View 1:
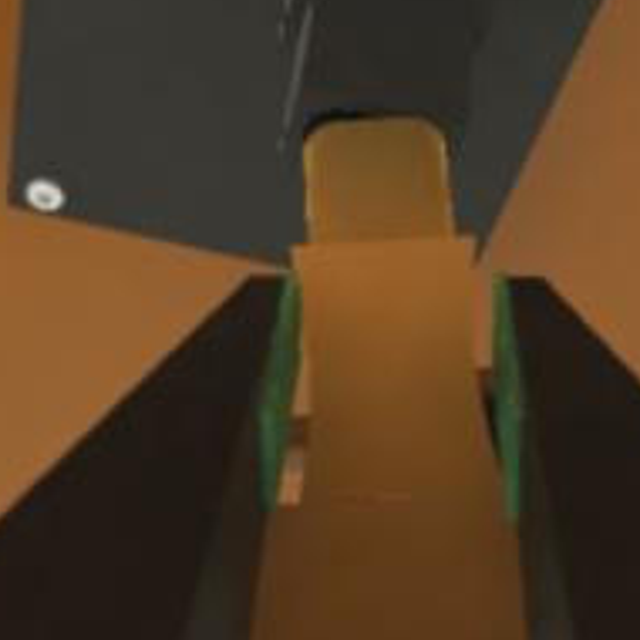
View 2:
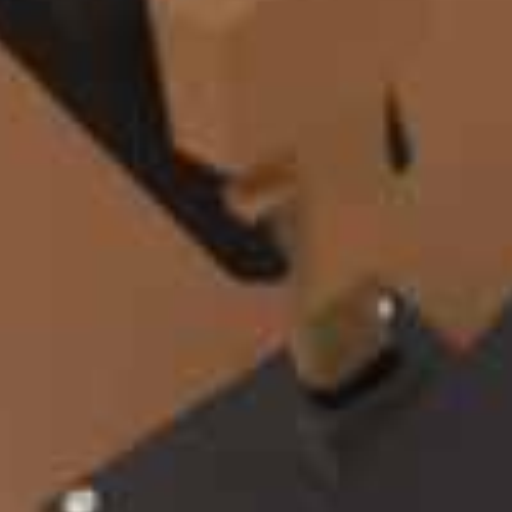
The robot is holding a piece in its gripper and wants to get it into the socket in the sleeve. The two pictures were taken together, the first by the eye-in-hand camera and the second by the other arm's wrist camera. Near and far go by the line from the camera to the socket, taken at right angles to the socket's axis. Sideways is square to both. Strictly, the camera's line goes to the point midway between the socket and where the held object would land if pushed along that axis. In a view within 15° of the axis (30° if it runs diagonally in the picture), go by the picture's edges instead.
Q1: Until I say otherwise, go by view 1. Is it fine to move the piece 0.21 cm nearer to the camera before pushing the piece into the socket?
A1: No. That move goes the wrong way. Swing the piece's back end 8 degrees to the left and 2 degrees nearer to the camera, pivoting on its leading end. Roll it 15 degrees clockwise, as seen from its back end. Shift the piece 0.21 cm further from the camera. Then push it straight in.

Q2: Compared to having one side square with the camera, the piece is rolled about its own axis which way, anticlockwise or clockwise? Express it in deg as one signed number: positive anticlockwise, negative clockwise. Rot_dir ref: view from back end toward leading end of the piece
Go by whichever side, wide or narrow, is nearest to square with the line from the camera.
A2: -2
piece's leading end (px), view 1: [373, 143]
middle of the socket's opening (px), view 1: [371, 143]
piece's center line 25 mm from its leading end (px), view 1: [389, 357]
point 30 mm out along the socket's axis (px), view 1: [341, 390]
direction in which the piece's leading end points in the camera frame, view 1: [-0.03, -0.81, 0.58]
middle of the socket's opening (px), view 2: [355, 375]
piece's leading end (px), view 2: [342, 356]
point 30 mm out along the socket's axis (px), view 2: [297, 206]
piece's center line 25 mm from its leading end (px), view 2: [321, 203]
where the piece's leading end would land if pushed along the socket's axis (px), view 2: [346, 366]
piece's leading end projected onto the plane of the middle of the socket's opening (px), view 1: [375, 128]
